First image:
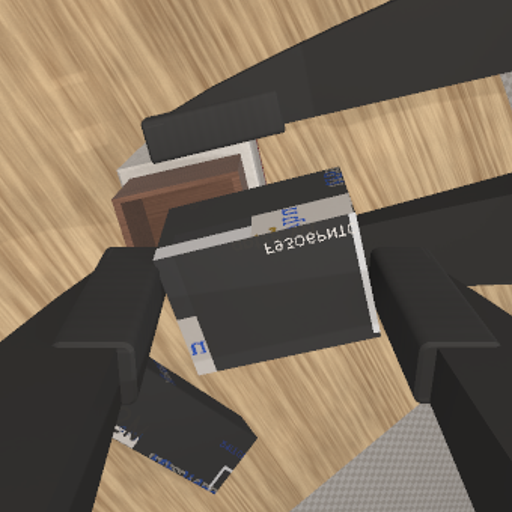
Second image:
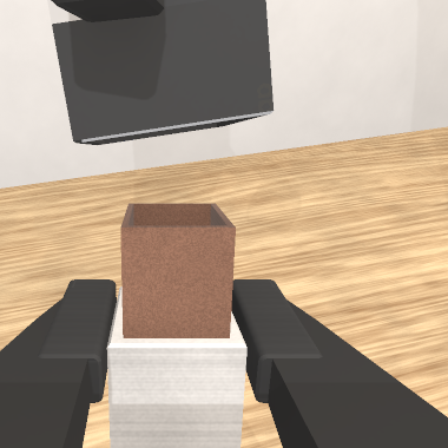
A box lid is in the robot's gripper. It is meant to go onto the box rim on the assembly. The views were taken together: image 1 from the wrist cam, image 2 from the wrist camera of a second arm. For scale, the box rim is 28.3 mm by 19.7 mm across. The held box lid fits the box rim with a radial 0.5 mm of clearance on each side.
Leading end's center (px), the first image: [268, 243]
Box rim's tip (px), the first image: [185, 227]
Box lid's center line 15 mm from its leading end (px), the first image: [270, 282]
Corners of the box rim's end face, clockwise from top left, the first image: [111, 199], [237, 170], [258, 255], [137, 281]
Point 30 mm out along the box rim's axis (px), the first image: [167, 279]
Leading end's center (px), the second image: [165, 132]
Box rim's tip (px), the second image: [174, 213]
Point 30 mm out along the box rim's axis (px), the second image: [177, 47]
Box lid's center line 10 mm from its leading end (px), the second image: [156, 62]
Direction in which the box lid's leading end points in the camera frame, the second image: [0.14, 0.95, 0.27]
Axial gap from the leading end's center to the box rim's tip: 15 mm
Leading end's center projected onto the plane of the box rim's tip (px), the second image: [164, 232]
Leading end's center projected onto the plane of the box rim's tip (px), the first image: [267, 220]
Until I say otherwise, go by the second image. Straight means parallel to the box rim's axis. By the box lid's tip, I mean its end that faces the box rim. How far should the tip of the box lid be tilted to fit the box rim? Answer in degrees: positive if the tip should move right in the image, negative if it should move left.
-8°
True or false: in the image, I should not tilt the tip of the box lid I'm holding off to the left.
False
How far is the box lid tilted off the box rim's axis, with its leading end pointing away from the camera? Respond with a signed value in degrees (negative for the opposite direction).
-2
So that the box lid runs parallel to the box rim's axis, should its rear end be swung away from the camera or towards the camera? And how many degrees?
2° towards
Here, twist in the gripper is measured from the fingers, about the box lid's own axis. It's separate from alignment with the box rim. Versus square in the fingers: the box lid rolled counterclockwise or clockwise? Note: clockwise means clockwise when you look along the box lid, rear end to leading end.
Counterclockwise
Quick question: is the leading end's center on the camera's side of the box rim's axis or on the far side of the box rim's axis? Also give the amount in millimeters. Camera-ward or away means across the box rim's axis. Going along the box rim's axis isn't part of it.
18 mm to the camera's side
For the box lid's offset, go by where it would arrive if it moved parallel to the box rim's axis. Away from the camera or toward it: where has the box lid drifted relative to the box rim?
Toward it
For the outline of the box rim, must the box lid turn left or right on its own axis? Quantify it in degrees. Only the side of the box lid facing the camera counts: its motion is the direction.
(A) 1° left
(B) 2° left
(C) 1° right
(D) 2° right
B
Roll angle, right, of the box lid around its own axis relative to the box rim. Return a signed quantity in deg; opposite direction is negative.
2
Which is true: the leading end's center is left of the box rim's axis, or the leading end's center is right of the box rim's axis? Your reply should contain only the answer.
Left
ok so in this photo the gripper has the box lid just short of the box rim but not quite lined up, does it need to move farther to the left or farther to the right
farther to the right
